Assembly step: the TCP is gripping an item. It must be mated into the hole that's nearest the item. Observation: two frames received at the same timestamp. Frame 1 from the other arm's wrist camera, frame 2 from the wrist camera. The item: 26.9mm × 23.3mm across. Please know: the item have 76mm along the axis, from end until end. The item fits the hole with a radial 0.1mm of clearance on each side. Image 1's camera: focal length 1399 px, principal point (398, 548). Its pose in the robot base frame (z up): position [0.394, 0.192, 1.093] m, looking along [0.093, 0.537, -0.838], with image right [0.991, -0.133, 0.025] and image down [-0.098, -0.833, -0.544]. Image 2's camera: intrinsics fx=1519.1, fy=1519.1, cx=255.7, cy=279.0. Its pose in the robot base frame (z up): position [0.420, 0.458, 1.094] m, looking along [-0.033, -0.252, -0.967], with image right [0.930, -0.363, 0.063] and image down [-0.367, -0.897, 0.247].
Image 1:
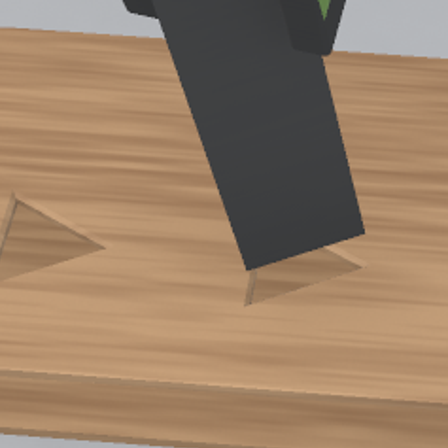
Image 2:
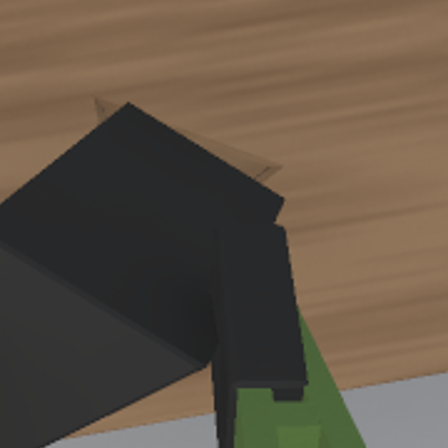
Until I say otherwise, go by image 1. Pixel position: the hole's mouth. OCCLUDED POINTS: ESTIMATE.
(292, 259)
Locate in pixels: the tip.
(298, 230)
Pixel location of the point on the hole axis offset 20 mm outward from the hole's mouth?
(288, 191)
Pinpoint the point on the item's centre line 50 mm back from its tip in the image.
(240, 36)
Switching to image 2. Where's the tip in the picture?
(181, 193)
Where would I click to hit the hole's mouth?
(169, 185)
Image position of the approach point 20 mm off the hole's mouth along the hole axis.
(170, 212)
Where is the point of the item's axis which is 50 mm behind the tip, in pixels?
(108, 288)
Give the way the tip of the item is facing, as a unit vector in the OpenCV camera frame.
[0.12, -0.27, 0.95]
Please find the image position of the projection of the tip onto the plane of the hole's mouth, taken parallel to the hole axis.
(180, 182)
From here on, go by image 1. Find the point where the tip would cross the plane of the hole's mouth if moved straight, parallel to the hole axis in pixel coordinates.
(300, 259)
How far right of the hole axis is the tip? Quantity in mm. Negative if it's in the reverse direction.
+1.7
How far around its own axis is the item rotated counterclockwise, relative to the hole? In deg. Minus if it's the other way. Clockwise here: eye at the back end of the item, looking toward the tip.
-10
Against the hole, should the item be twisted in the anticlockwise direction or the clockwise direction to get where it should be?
anticlockwise
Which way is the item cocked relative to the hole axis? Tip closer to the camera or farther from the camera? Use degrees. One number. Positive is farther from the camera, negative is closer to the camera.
-2
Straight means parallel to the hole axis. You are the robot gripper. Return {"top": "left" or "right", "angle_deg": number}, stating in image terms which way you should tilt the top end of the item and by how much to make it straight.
{"top": "right", "angle_deg": 11}
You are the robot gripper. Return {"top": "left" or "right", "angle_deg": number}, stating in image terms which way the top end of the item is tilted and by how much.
{"top": "left", "angle_deg": 11}
